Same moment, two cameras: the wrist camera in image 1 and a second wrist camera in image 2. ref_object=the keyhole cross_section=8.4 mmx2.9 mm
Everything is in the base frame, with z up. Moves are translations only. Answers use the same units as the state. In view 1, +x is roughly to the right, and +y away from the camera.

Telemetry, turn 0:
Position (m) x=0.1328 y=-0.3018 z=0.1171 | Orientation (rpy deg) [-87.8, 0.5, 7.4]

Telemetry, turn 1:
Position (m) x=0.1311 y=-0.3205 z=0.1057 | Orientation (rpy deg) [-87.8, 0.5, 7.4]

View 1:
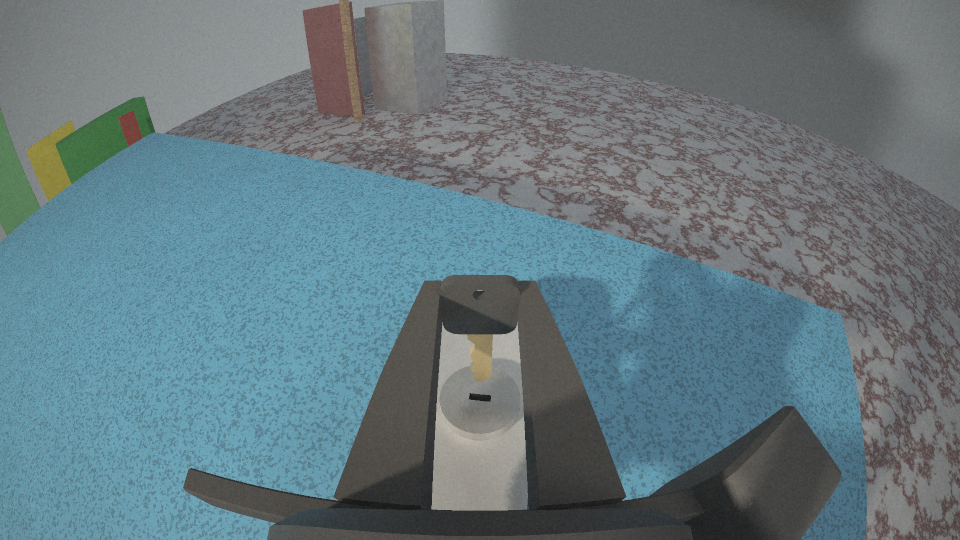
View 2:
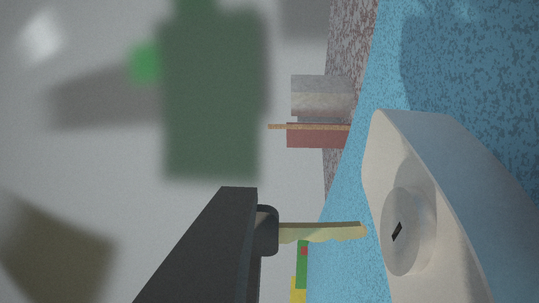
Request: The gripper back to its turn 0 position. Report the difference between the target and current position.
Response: x=0.0017 y=0.0187 z=0.0114
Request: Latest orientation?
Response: [-87.8, 0.5, 7.4]
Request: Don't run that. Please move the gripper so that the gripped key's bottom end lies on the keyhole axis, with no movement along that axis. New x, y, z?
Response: x=0.1312 y=-0.3218 z=0.1057
